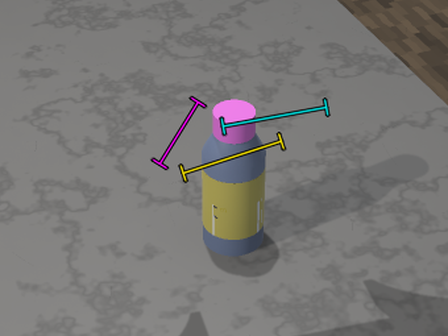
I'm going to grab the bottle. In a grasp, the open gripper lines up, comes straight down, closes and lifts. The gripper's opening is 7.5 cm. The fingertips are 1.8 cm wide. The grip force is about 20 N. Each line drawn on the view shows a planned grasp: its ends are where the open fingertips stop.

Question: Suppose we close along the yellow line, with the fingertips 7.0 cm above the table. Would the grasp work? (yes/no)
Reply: yes
